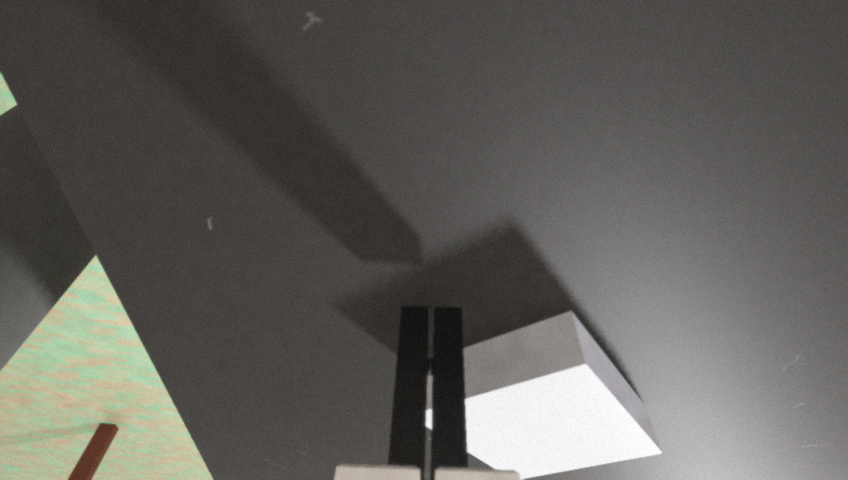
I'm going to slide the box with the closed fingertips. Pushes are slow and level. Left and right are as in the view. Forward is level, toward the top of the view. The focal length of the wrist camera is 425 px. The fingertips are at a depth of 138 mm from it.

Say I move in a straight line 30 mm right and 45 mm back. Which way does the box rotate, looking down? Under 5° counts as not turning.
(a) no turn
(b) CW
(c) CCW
a

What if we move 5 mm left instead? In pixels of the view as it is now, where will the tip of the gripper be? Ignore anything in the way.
(416, 315)

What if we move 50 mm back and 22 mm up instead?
(428, 446)

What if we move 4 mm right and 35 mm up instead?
(442, 426)

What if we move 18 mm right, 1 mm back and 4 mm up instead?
(487, 328)

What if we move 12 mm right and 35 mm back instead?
(462, 371)
